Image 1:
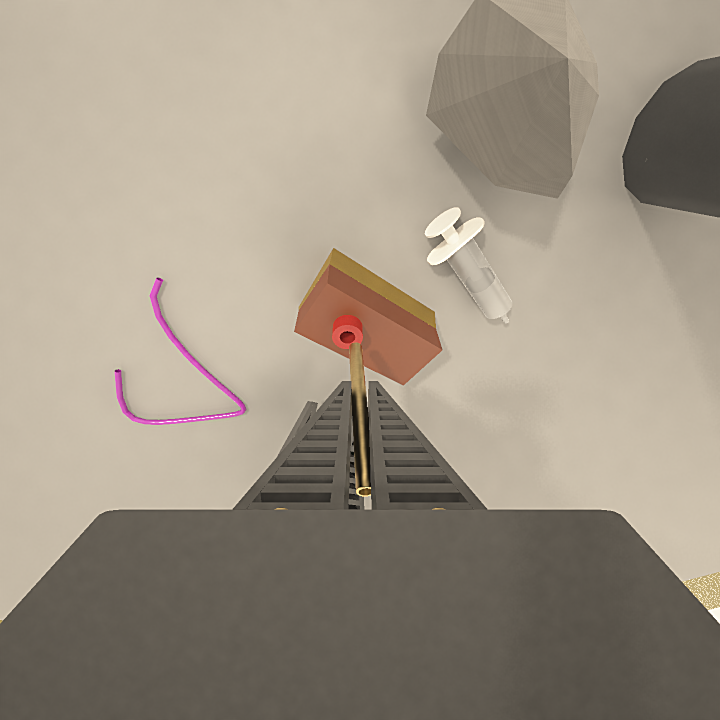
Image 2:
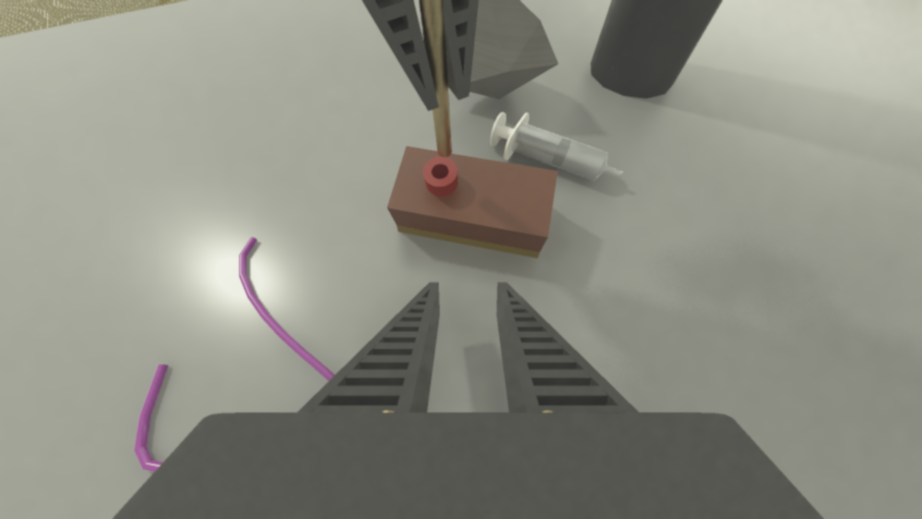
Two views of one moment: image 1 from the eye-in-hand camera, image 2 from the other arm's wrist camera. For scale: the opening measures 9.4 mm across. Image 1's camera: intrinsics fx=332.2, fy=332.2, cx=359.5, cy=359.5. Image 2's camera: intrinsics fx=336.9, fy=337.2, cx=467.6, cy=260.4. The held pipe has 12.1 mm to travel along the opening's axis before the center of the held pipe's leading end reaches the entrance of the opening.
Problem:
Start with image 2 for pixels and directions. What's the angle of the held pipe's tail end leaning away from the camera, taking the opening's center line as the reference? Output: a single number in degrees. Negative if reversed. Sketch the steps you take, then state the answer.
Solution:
If it were straight, the held pipe would be seen about 36° from end-on
It's seen about 38° from end-on
Its tail end leans 38 - 36 = 2° further from the camera, so its tip points nearer to the camera
Answer: 2

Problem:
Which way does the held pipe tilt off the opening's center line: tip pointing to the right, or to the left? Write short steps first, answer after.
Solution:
Tip at x=444, y=151
50 mm back along its center line: x=436, y=61
If it were straight, that would be at x=432, y=65
The difference has a component of 4.5 px to the right
At about 2.77 px/mm, that's 4.5 / 2.77 = 1.6 mm
Its tail end leans asin(1.6 / 50) = 2° that way, so its tip points to the left
Answer: Left

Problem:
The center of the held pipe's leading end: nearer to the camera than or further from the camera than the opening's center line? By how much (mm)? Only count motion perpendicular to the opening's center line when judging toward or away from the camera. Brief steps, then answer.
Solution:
Image 2: tip at x=444, y=151, opening at x=440, y=171
Image 1: tip at x=355, y=347, opening at x=347, y=337
Let g be the gap along the axis, d the offset away from image 2's camera, and s the offset to the right in image 2
s ≈ 4.1 mm
In image 2 it looks 9.2 mm out along the axis: 0.55 g + 0.84 d - 0.02 s = 9.2
In image 1 it looks 5.6 mm out along the axis: 0.62 g - 0.77 d + 0.15 s = 5.6
Solving: g = 12.0 mm, d = 3.2 mm
Answer: 3.2 mm further

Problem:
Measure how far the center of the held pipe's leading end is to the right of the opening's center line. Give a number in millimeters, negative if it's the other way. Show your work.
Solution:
Tip at x=444, y=151, opening at x=440, y=171
Gap along the axis ≈ 12.1 mm
Pushed straight in, it lands at x=446, y=165
Its miss has a component of 7.6 px to the right
Scale that way ≈ 1.87 px/mm
Offset = 7.6 / 1.87 = 4.1 mm
Answer: 4.1
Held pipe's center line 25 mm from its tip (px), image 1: x=357, y=378
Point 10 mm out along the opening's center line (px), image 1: x=347, y=348
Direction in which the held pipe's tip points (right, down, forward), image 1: [-0.06, -0.65, 0.76]
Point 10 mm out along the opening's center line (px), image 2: x=438, y=160
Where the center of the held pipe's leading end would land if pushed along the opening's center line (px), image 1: x=355, y=334

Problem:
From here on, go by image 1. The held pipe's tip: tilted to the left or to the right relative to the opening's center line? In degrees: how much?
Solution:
2° left

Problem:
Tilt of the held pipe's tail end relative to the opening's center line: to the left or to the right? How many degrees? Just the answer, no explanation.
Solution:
2° right
